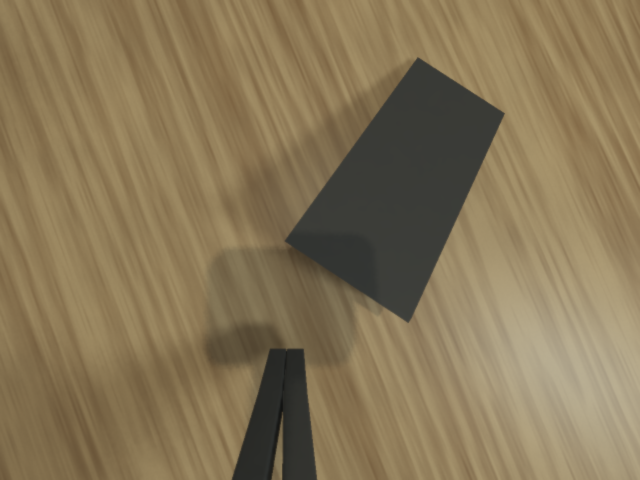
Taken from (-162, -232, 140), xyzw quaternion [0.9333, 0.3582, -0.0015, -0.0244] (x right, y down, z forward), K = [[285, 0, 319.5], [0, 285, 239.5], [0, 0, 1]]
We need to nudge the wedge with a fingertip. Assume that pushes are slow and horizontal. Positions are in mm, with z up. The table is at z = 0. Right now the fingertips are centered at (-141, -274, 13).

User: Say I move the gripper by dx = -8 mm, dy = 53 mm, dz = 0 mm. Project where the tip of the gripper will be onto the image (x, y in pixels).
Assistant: (354, 252)

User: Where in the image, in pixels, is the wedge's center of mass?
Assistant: (388, 201)

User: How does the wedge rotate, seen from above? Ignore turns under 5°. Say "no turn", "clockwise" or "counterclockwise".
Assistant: no turn
